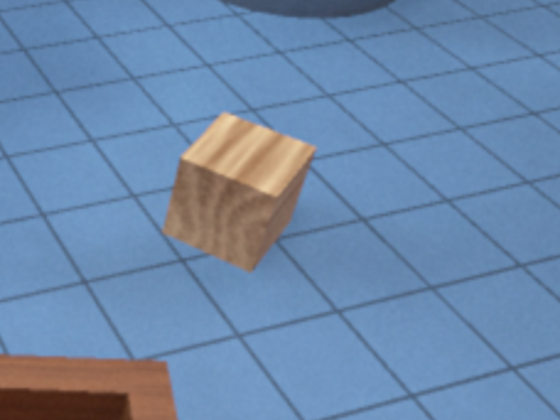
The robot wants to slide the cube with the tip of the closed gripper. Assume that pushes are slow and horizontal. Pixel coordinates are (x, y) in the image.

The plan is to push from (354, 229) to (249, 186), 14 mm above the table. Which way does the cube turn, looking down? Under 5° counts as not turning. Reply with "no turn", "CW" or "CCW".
CCW
